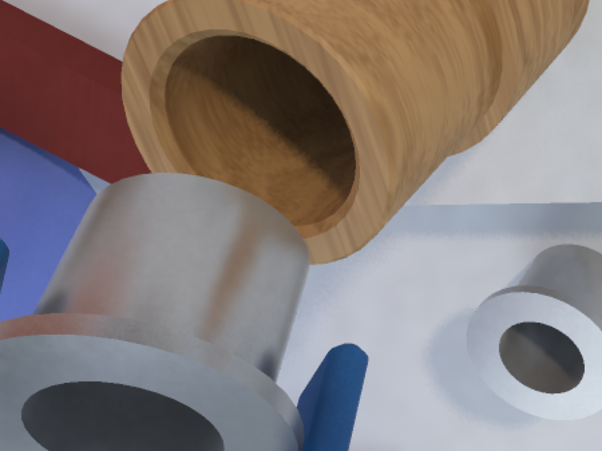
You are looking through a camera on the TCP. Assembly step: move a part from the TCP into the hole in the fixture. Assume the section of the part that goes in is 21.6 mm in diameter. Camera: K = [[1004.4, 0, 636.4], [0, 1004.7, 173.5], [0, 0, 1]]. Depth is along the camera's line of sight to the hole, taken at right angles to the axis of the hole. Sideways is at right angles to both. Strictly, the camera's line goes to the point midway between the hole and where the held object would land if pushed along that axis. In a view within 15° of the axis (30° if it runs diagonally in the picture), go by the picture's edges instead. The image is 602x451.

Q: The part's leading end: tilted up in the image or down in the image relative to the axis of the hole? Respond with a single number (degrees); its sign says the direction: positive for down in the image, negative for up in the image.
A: -21
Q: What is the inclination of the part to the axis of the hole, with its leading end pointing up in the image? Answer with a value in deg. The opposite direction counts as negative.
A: 21
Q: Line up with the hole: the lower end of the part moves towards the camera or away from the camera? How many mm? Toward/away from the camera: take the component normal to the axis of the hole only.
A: towards, 7.5 mm
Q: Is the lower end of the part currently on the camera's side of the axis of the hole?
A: no
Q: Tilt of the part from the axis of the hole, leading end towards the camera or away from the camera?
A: away
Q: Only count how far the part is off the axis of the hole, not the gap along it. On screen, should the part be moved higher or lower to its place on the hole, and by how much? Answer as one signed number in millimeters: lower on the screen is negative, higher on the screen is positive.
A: +5.0 mm
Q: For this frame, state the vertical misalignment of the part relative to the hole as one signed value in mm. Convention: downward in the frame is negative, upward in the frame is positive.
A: -5.0 mm
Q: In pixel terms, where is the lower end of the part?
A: (200, 248)
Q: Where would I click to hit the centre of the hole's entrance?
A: (253, 139)
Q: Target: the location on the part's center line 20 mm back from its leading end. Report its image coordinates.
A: (129, 423)
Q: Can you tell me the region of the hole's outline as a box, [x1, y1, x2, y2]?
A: [158, 39, 350, 230]
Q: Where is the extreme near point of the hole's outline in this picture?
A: (314, 87)
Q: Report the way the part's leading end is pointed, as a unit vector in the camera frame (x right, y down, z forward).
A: [0.00, -0.71, 0.71]
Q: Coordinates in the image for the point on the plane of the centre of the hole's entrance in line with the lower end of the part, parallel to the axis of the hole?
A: (247, 207)
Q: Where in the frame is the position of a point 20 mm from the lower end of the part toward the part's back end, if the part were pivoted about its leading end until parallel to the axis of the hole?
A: (49, 378)
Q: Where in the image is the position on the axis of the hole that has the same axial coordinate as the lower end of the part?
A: (203, 178)
